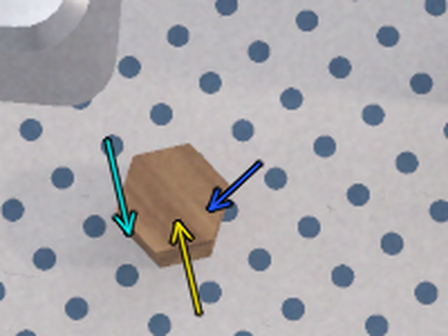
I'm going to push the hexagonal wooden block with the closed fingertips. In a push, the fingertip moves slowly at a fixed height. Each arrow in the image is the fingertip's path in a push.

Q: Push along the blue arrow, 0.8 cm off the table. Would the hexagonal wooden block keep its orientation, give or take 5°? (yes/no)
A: no
